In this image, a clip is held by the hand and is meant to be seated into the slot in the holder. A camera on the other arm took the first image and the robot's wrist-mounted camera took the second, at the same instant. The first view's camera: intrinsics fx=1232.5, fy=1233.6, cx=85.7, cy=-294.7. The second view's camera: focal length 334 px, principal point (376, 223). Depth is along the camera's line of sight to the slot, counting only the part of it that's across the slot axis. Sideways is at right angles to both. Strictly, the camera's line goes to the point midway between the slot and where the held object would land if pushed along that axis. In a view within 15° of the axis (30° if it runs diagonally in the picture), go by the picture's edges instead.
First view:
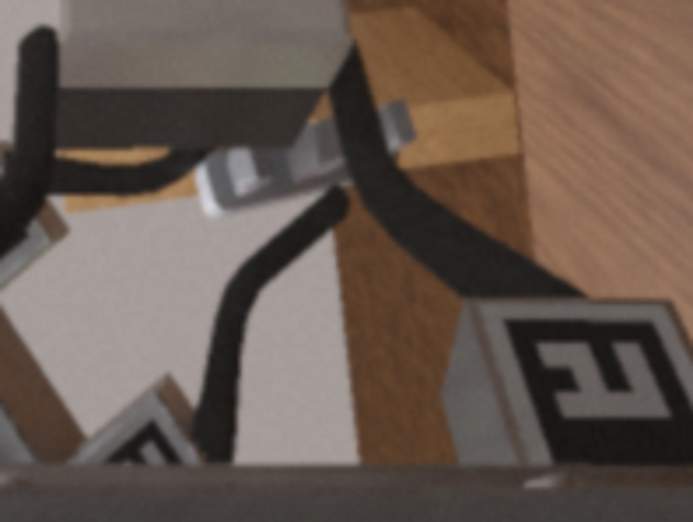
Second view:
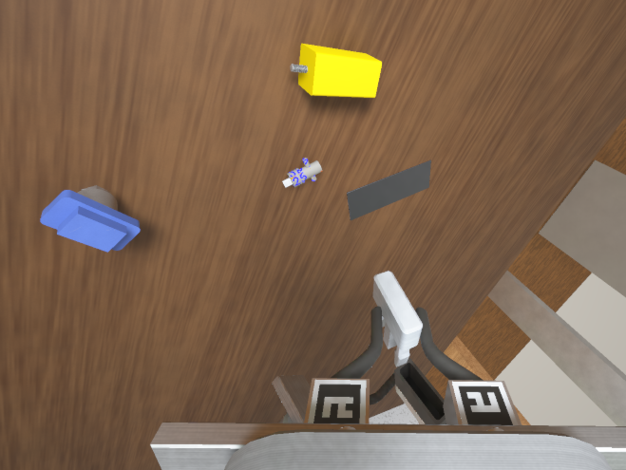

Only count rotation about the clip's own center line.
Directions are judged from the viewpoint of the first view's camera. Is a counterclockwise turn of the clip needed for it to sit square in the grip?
yes
